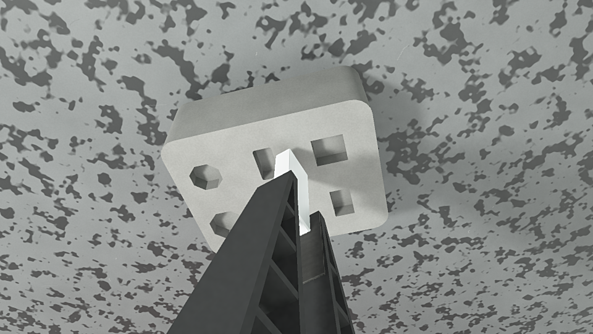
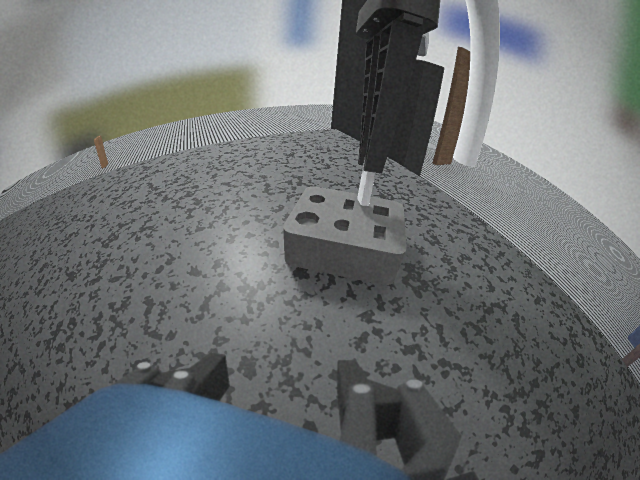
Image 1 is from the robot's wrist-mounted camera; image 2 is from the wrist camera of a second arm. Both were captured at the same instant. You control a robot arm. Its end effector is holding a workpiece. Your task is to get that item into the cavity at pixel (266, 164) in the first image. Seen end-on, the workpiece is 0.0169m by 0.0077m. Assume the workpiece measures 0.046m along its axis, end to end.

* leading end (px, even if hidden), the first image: (292,165)
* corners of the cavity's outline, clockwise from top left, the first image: (251,151), (270,147), (280,176), (262,180)
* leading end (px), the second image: (362,202)
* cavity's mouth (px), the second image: (349,204)
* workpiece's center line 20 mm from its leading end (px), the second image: (366,182)
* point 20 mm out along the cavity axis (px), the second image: (351,186)
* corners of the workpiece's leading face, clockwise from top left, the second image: (357,199), (364,199), (368,206), (361,205)
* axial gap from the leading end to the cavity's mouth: 4.9 mm
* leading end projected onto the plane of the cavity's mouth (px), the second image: (361,207)
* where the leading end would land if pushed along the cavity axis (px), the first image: (291,159)
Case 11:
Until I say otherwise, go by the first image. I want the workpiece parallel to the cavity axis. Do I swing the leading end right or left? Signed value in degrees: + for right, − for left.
-2
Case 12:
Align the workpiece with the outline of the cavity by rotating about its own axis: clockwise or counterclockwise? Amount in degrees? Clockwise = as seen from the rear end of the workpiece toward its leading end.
clockwise, 17°
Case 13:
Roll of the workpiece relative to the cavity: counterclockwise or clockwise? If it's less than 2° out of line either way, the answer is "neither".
counterclockwise
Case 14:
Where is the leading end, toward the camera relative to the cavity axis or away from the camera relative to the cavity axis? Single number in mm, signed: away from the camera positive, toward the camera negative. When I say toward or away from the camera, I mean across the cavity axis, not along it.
-3.2
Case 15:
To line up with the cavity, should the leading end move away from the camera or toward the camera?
away
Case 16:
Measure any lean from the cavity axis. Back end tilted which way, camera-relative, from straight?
Toward the camera.
